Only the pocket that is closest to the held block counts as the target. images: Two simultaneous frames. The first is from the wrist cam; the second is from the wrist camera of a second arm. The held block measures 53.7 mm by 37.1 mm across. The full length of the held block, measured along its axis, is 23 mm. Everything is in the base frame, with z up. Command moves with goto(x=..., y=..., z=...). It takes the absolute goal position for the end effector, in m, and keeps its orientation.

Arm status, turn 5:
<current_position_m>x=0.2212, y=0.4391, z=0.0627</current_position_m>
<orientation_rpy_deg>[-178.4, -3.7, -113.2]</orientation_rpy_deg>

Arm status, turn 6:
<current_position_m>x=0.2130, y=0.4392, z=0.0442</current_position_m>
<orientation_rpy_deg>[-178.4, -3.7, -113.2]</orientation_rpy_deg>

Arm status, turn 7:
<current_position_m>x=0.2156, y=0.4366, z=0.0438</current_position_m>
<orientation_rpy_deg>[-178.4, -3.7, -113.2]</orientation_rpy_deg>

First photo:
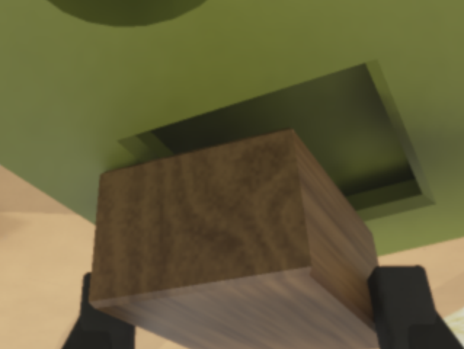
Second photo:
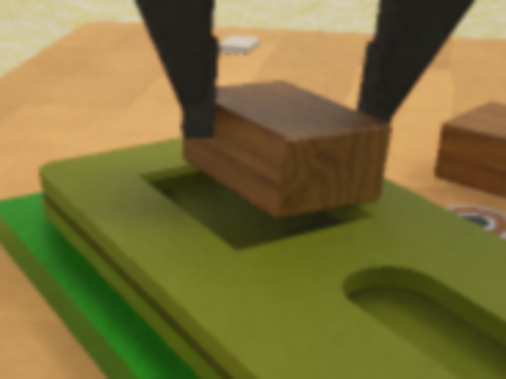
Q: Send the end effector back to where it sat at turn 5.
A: goto(x=0.2212, y=0.4391, z=0.0627)
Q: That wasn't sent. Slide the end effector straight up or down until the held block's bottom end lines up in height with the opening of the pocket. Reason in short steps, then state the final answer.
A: Now at x=0.2156, y=0.4366, z=0.0438
Move by x=0.0000, y=0.0000, z=-0.0014
x: 0.2156 + 0.0000 = 0.2156
y: 0.4366 + 0.0000 = 0.4366
z: 0.0438 - 0.0014 = 0.0424
Answer: goto(x=0.2156, y=0.4366, z=0.0424)
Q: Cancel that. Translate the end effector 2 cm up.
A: goto(x=0.2156, y=0.4366, z=0.0638)
